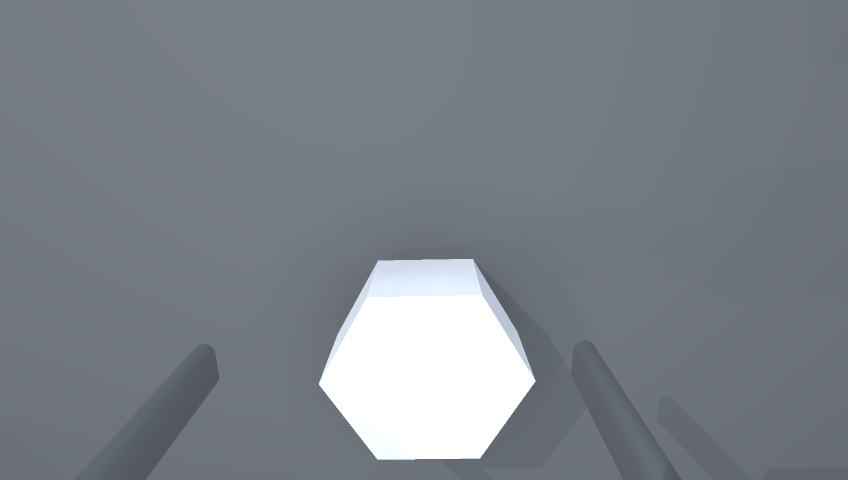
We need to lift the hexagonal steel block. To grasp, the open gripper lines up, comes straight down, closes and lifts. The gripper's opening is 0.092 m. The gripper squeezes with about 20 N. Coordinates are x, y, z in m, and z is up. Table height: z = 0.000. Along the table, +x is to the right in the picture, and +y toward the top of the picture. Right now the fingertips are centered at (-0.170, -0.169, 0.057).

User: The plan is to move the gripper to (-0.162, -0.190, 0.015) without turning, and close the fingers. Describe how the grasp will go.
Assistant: It's held firmly, and lifts cleanly.

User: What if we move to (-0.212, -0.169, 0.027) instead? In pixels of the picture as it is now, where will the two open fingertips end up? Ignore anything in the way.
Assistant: (127, 312) and (412, 309)

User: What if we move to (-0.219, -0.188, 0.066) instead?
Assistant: (21, 447) and (381, 446)

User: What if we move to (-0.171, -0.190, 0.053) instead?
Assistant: (230, 420) and (558, 418)
